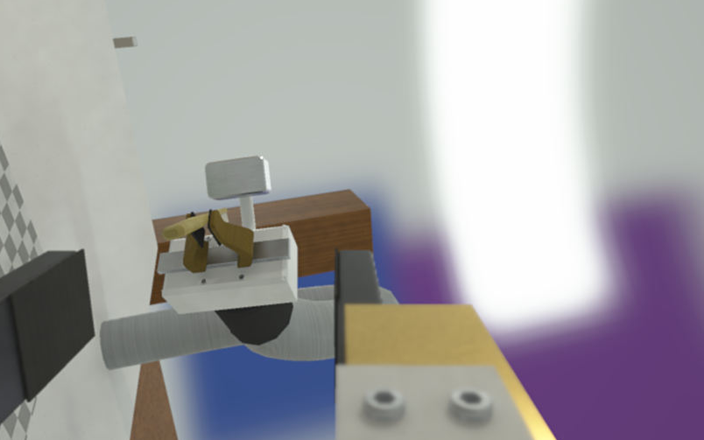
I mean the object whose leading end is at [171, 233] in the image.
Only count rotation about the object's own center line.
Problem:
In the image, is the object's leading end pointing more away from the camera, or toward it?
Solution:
Toward
